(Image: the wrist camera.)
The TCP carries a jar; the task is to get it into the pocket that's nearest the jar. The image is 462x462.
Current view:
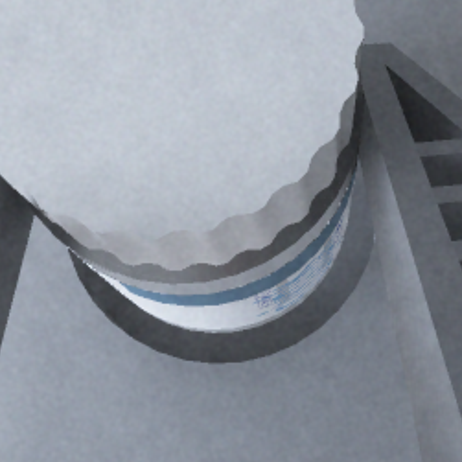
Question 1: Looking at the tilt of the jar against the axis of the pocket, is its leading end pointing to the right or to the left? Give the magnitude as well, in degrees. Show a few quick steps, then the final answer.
Leading end at (220, 206)
50 mm back along its center line: (155, 34)
If it were straight, that would be at (153, 34)
The difference has a component of 2.0 px to the right
At about 19.01 px/mm, that's 2.0 / 19.01 = 0.1 mm
Its tail end leans asin(0.1 / 50) = 0° that way
Answer: 0 degrees
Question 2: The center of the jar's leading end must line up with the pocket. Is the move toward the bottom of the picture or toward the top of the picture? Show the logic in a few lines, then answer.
Leading end at (220, 206), pocket at (220, 204)
Gap along the axis ≈ 9.9 mm
Pushed straight in, it lands at (227, 225)
Its miss has a component of 21.3 px toward the bottom of the picture
Scale that way ≈ 10.16 px/mm
Offset = 21.3 / 10.16 = 2.1 mm
Answer: Up
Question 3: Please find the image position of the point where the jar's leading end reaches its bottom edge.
(219, 311)
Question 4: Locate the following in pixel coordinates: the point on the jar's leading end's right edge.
(325, 206)
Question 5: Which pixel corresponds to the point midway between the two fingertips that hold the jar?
(193, 114)
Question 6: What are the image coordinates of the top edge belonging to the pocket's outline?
(221, 52)
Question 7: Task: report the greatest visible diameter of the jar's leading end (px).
210 px
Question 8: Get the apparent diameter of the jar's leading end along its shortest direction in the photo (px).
204 px
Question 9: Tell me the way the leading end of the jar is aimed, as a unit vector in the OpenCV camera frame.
[0.04, 0.20, 0.98]
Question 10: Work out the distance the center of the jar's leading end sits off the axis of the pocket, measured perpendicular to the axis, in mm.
2.2 mm
